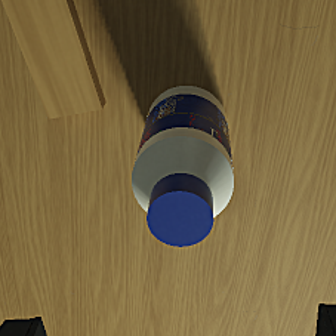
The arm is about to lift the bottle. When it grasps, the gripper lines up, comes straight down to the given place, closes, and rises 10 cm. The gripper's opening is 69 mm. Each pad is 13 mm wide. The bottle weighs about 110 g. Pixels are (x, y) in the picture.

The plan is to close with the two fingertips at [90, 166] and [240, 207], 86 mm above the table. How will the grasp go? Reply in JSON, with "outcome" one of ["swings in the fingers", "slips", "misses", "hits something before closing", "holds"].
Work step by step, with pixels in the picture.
Way in: clear.
The fingers overlap it by 19 mm from their tips.
Width at the pads: 28 mm
Once gripped, the pads press on it about 20° from head-on.
Weight: about 110 g
Center of mass: [185, 157], 3 mm horizontally from the middle of where it's gripped
The pads can hold that.
Answer: {"outcome": "holds"}
